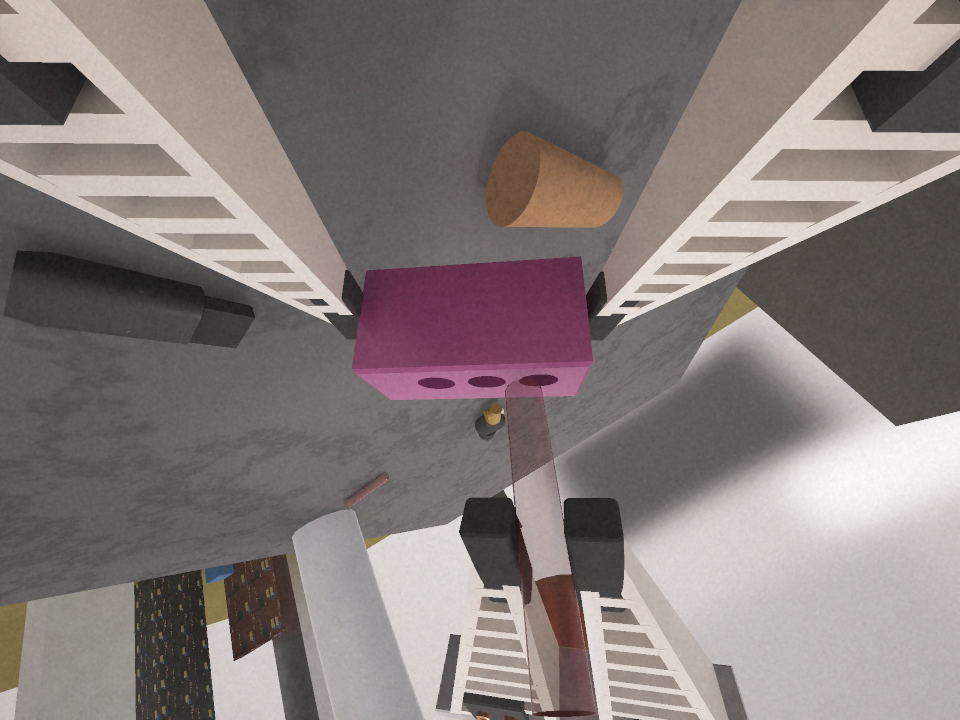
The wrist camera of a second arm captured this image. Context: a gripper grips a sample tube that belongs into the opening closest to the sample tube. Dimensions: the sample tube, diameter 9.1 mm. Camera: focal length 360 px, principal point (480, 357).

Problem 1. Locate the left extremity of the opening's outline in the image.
(519, 381)
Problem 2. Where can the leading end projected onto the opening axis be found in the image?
(539, 390)
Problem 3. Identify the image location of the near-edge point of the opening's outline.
(538, 374)
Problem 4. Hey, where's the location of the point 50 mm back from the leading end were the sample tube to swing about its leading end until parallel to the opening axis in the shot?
(532, 632)
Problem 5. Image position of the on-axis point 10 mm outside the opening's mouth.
(540, 419)
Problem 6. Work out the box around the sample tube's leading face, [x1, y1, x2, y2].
[506, 378, 539, 397]
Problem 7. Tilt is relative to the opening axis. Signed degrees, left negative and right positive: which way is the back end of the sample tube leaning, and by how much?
+5°
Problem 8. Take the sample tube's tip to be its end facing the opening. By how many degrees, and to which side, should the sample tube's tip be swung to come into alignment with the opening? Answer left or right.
5 degrees, right
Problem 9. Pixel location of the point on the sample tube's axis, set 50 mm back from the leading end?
(555, 647)
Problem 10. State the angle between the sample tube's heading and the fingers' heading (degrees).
73°
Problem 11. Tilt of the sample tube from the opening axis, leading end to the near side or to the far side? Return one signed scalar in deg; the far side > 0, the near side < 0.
19
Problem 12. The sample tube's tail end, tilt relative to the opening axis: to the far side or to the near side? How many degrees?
near side, 19°
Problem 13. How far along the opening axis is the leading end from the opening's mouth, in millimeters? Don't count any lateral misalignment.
3 mm
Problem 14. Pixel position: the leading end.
(522, 388)
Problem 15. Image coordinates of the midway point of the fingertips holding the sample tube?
(536, 516)
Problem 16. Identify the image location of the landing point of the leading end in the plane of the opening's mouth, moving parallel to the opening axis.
(522, 378)
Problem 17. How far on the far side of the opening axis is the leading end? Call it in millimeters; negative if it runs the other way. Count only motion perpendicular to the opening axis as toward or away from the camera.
-2
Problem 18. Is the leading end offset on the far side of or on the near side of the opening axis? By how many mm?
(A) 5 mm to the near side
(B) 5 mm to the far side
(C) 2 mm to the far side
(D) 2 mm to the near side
D
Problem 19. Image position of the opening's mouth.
(538, 380)
